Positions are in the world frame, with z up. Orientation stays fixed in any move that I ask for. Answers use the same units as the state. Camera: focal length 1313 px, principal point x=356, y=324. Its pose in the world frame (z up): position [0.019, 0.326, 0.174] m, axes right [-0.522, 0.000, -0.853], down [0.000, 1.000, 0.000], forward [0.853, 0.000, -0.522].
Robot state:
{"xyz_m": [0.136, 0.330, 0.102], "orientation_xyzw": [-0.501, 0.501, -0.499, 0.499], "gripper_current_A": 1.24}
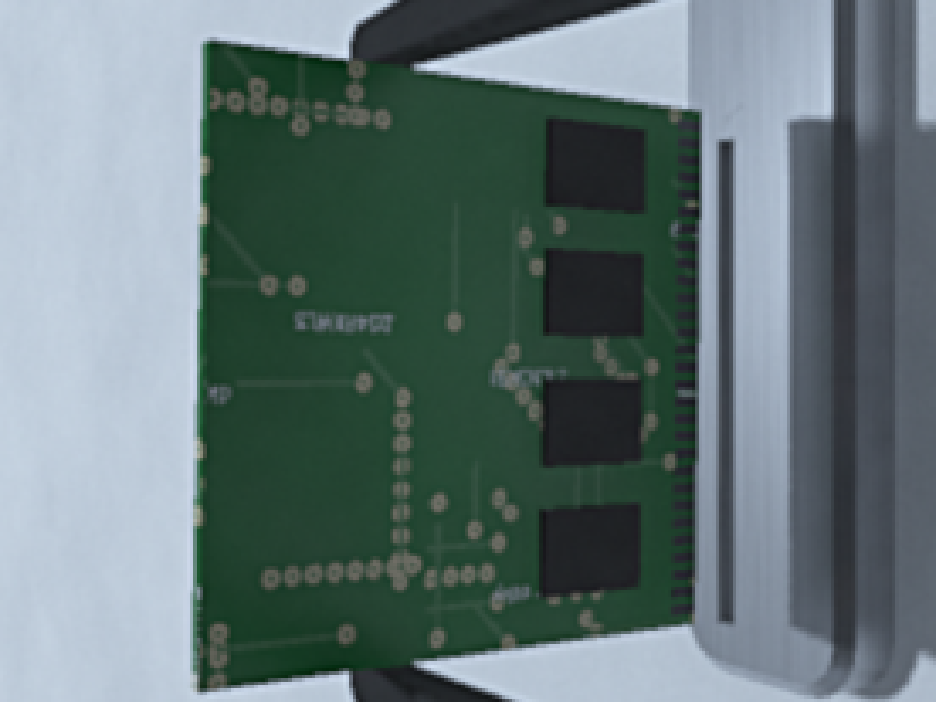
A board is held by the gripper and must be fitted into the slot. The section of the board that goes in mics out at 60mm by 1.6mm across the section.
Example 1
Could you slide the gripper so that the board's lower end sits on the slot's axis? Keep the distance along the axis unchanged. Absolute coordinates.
[0.142, 0.332, 0.102]
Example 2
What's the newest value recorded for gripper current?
1.24 A
